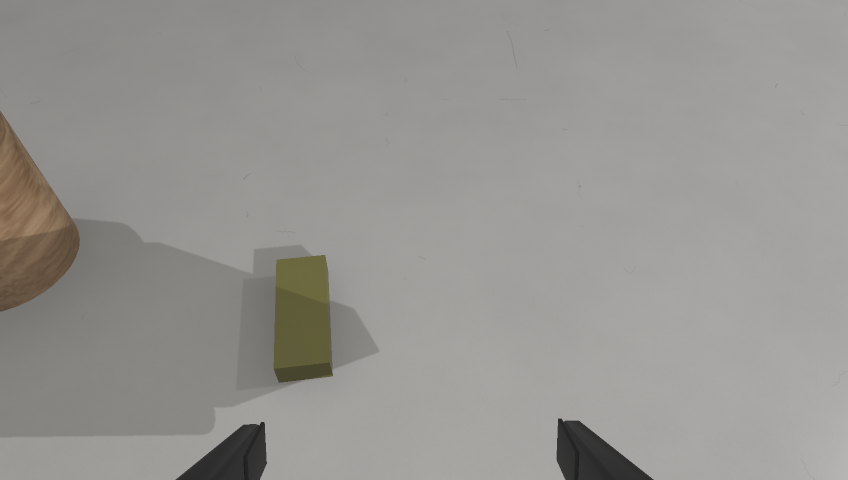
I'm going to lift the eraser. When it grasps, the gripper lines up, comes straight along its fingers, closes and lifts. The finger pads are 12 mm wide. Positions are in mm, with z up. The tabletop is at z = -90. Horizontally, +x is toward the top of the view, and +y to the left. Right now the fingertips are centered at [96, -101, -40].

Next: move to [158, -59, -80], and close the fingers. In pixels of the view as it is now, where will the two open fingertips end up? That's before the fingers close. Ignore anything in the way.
[202, 322] and [403, 320]

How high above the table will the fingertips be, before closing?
10 mm

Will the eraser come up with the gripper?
Yes

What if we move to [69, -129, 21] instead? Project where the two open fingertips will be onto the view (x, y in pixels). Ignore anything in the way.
[343, 464] and [831, 457]

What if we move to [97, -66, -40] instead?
[132, 437] and [423, 433]

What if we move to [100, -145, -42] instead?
[436, 433] and [717, 430]

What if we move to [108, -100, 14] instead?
[224, 284] and [595, 281]

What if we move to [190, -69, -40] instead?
[221, 184] and [432, 183]

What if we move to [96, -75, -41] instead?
[169, 444] and [459, 440]
